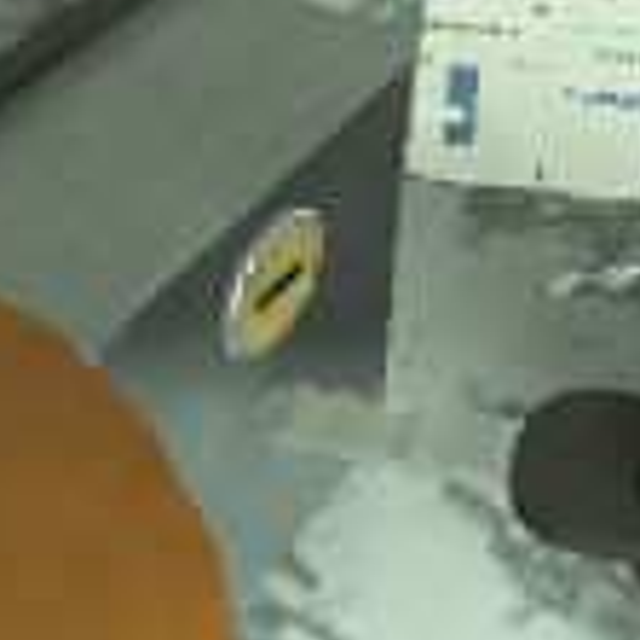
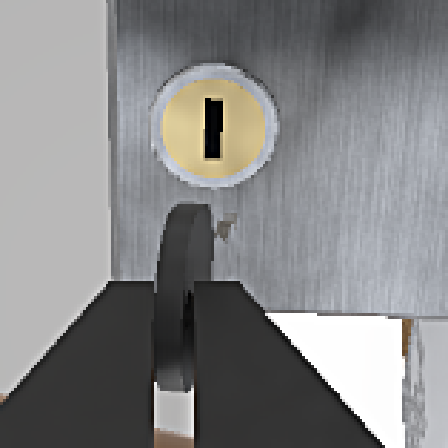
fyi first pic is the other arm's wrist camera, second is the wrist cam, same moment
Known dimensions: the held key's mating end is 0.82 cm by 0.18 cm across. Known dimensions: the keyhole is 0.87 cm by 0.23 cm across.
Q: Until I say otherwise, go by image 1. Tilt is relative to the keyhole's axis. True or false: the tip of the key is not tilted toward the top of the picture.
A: True
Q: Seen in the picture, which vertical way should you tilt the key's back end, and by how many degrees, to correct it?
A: Down, 16°
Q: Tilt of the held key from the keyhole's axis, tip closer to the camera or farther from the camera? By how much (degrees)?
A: Closer, 4°
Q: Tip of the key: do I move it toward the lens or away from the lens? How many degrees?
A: Away from the lens, 4°
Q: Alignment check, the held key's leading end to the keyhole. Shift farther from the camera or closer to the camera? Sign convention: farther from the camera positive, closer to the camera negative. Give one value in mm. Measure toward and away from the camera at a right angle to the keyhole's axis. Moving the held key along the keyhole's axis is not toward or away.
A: 5.2
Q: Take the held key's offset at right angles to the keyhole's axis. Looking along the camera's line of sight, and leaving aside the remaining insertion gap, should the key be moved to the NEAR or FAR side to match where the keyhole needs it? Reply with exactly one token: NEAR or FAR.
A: FAR
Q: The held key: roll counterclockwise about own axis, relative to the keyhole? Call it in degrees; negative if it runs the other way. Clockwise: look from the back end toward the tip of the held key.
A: 0
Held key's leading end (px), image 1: (265, 405)
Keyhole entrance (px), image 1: (279, 286)
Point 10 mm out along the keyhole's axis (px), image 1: (356, 324)
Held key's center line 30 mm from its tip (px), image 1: (549, 459)
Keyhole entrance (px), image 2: (213, 129)
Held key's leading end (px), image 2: (232, 235)
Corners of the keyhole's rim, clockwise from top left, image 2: (205, 98), (222, 98), (221, 159), (204, 159)
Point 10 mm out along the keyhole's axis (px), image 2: (209, 156)
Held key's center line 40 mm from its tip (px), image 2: (178, 304)
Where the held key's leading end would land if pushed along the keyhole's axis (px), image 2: (234, 213)
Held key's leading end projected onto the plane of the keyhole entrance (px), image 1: (211, 375)
